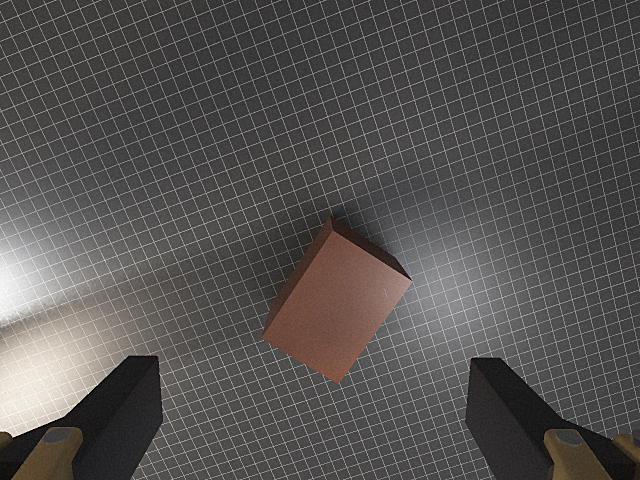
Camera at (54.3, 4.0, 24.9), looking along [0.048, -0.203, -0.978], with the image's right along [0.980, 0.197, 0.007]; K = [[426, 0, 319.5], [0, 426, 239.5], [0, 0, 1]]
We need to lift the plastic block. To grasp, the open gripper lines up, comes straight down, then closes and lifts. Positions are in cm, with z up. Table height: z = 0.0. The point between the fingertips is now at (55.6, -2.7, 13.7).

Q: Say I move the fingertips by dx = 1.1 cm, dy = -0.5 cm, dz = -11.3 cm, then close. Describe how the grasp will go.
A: It's held firmly, and lifts cleanly.
